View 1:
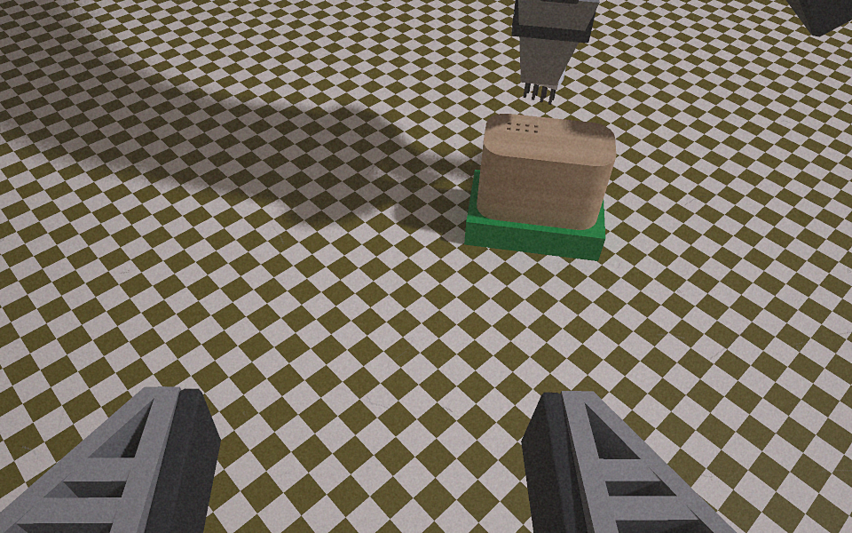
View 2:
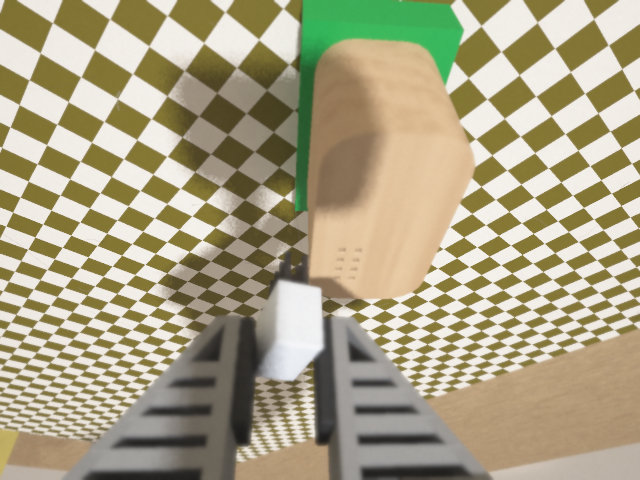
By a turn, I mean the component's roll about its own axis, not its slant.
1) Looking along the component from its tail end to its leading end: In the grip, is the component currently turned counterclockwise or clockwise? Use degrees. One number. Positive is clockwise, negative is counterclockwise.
17

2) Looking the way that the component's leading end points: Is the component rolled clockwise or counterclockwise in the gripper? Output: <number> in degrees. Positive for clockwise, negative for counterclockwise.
17
